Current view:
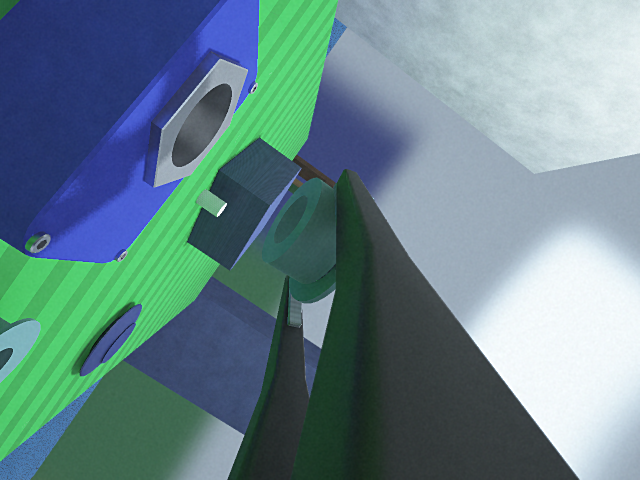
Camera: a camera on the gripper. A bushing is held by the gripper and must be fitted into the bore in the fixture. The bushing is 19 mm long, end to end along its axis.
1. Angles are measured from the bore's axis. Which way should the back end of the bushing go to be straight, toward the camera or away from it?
Toward the camera, by 17.3°.

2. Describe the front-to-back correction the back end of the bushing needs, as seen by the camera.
Leaning toward the camera

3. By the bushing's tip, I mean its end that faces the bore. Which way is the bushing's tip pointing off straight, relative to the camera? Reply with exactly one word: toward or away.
toward

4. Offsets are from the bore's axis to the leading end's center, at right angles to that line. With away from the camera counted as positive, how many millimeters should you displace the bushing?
10 mm

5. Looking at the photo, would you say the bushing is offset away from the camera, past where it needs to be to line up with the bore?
No

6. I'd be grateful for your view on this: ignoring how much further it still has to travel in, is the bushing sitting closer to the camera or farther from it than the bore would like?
closer

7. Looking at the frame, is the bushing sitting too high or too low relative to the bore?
Too low
